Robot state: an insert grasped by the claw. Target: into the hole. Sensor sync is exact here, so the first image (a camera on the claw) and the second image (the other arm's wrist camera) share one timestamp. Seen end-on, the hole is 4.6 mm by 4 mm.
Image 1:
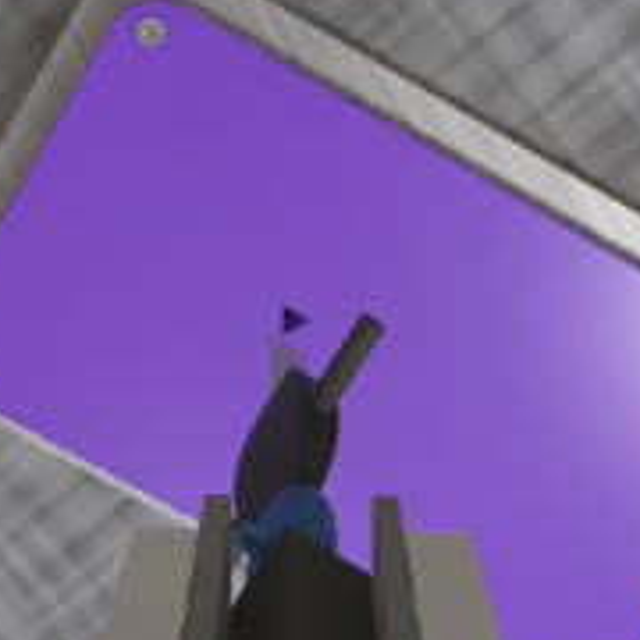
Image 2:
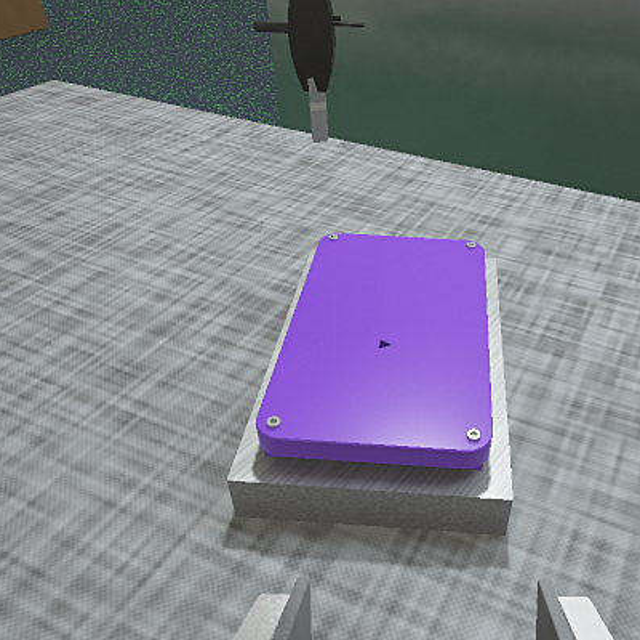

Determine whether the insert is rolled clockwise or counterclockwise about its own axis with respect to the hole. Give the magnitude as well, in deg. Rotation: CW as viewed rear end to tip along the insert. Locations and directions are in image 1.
Unclear from this view: somewhere between 7.0° clockwise and 26.0° counterclockwise. I'd look again from closer, or from another side.

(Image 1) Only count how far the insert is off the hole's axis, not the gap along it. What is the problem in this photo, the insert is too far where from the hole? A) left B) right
A

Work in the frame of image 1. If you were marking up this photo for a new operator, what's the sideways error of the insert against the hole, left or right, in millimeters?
Left, 2.7 mm

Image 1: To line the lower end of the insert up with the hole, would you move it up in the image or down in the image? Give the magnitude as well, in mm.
18.1 mm down
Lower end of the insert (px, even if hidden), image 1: [281, 353]
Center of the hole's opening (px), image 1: [291, 320]
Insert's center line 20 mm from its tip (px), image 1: [285, 436]
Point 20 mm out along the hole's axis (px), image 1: [295, 366]
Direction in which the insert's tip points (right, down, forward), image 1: [-0.01, -0.13, 0.99]
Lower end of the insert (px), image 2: [319, 140]
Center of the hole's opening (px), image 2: [383, 344]
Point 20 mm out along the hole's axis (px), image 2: [383, 291]
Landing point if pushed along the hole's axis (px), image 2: [334, 363]
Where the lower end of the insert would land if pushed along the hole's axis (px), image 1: [273, 200]

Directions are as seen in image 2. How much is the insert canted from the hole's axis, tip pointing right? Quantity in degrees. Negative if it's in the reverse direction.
0.0
